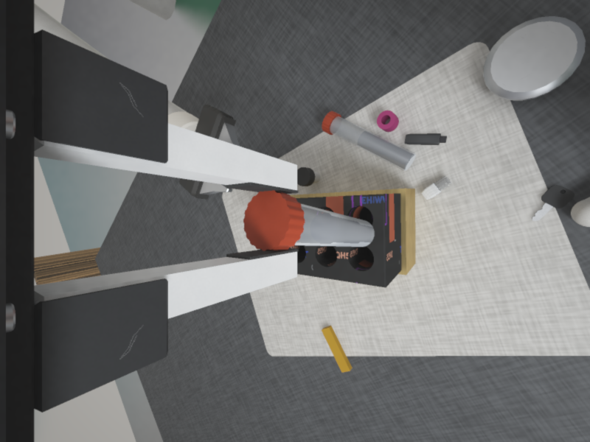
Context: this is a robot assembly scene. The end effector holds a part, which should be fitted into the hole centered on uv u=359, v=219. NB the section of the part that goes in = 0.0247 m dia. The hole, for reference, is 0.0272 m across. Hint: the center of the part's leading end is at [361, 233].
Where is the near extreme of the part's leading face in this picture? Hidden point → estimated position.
[372, 230]

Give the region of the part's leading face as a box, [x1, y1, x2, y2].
[350, 221, 373, 245]

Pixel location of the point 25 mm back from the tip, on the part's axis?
[351, 232]

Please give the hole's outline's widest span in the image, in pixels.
27 px

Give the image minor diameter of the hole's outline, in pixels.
26 px

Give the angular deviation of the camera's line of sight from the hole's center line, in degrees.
21°

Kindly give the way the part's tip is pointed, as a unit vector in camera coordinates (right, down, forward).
[0.57, 0.09, 0.82]

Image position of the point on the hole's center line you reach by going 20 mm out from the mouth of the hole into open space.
[351, 221]

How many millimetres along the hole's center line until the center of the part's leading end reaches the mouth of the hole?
Can't tell exactly at this size: about 0 to 26 mm. A closer look would settle it.

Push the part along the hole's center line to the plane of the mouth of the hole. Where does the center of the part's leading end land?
[367, 231]

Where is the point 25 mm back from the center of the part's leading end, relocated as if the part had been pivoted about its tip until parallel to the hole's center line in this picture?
[351, 237]

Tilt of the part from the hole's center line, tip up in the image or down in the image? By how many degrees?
down, 10°

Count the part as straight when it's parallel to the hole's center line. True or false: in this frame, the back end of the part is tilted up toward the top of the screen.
True

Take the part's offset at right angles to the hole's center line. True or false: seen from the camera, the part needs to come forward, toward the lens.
False

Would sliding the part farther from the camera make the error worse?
No
